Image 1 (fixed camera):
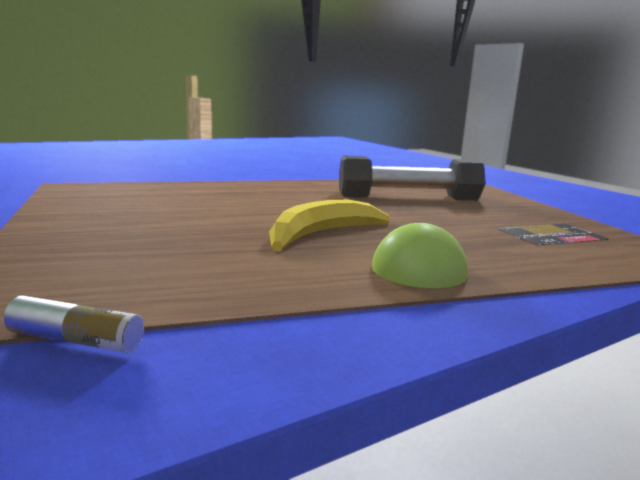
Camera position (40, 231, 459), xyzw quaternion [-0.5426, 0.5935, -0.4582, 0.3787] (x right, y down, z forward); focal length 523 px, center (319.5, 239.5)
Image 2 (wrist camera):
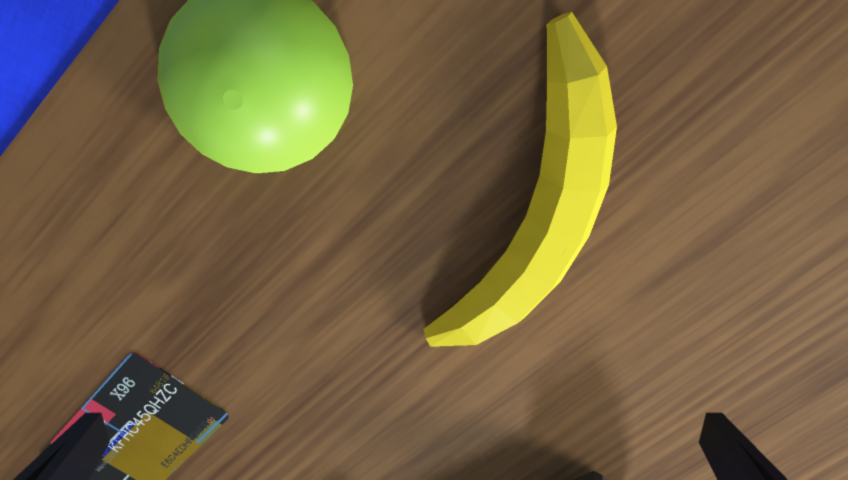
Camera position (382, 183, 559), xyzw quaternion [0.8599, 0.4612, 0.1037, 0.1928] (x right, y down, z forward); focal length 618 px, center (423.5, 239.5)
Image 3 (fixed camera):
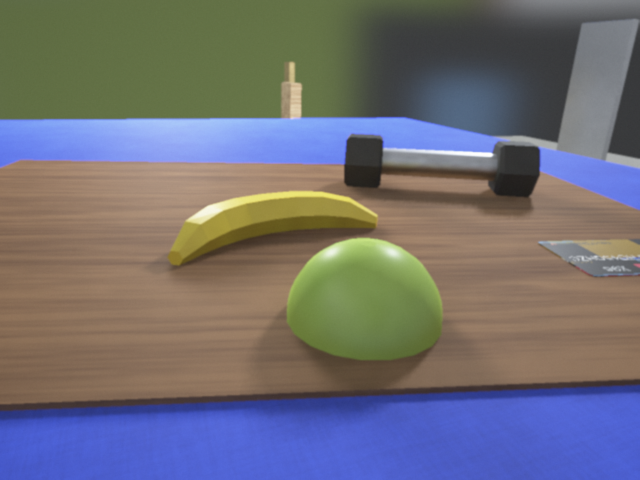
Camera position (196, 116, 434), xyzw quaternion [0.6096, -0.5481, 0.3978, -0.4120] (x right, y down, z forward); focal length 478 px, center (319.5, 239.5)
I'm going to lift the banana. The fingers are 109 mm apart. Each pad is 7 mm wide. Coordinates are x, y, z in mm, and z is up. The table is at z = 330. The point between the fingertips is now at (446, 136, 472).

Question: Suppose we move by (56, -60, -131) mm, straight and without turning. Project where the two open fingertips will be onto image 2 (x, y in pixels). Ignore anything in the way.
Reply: (244, 356) and (498, 356)

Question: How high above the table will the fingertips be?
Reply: 11 mm

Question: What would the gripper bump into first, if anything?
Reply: Nothing

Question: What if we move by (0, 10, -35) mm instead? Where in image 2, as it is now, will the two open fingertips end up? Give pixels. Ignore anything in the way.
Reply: (207, 301) and (679, 301)
